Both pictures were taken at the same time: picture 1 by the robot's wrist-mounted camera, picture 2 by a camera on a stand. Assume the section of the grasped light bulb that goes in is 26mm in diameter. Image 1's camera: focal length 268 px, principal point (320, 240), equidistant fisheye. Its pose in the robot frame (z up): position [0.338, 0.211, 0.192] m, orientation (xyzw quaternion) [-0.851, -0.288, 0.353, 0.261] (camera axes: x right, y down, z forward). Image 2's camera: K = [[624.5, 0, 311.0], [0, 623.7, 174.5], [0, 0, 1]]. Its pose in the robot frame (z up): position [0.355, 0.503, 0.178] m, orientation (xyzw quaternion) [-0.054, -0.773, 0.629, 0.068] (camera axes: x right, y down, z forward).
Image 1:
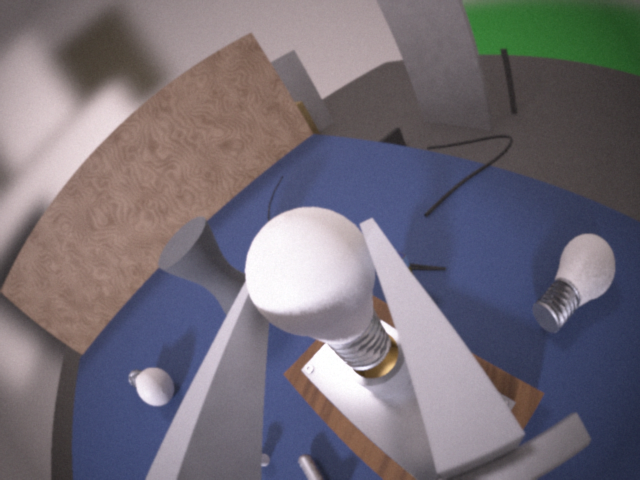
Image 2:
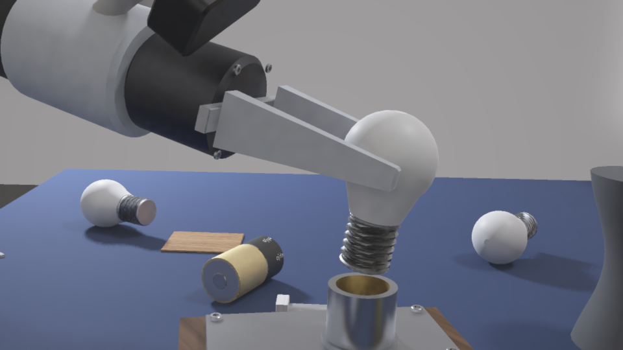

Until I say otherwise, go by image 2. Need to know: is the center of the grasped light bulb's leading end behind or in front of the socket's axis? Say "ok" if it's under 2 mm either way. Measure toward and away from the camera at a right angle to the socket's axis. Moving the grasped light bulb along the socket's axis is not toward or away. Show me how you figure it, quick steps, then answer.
Image 2: bottom at (363, 264), socket at (362, 284)
Image 1: bottom at (366, 348), socket at (373, 353)
Let g be the gap along the axis, d the offset away from image 2's camera, and s the offset to the right in image 2
s ≈ -0.2 mm
In image 2 it looks 10.0 mm out along the axis: 0.93 g + 0.36 d = 10.0
In image 1 it looks -0.5 mm across the axis (right is positive): -0.99 d + 0.14 s = -0.5
Solving: g = 10.6 mm, d = 0.5 mm
=> ok

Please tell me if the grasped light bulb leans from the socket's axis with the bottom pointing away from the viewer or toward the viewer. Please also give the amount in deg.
3° away
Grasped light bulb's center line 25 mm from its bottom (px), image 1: (345, 319)
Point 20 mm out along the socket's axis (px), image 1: (360, 340)
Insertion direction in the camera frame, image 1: [0.45, 0.65, 0.61]
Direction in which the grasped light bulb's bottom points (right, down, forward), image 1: [0.47, 0.75, 0.47]
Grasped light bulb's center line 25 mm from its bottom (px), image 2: (375, 217)
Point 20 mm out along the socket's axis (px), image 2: (365, 246)
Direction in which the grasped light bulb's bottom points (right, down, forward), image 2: [-0.20, 0.95, 0.26]
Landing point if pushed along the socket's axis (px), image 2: (362, 284)
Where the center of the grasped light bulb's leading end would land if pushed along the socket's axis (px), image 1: (372, 354)
